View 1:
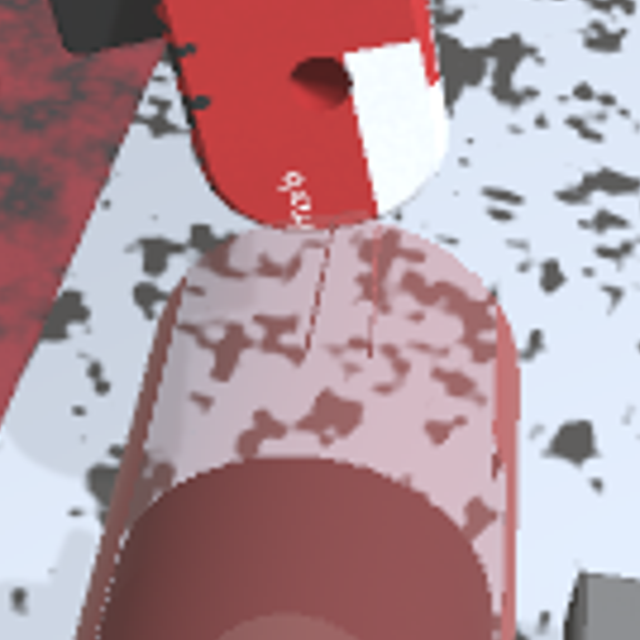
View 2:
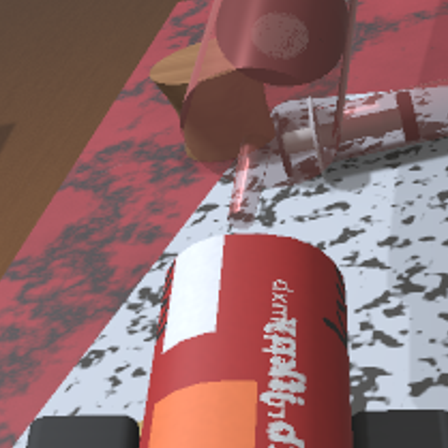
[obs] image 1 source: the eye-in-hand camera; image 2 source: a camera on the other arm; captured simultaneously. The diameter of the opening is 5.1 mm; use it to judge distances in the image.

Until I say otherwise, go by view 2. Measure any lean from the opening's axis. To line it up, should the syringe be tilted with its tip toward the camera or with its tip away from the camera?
Tilt it 7° with its tip toward the camera.
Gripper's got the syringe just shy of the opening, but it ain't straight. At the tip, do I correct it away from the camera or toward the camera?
Toward
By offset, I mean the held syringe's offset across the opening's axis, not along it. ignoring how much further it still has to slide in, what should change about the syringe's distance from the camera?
make it farther
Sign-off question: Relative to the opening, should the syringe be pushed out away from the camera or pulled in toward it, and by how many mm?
Out away from the camera, 0.8 mm
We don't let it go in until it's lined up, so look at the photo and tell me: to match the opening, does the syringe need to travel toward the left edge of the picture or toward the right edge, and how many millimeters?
Toward the right edge, 1.9 mm
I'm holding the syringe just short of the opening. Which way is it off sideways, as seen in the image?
Left.
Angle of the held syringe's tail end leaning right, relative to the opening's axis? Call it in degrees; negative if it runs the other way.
6
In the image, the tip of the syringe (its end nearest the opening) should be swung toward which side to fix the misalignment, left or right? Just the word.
right
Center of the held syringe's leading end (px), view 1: (355, 230)
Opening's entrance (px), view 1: (320, 84)
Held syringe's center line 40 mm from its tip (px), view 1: (304, 593)
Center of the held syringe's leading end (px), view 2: (240, 220)
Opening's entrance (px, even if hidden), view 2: (246, 346)
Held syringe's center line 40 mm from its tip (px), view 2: (278, 41)
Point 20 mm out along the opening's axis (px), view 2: (253, 233)
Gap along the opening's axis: 21.5 mm
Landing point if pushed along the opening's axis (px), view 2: (231, 340)
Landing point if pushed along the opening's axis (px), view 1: (341, 69)
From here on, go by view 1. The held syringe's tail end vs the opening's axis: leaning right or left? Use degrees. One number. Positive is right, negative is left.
-7
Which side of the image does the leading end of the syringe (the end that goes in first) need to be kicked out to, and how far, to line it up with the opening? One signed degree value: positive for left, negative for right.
7°
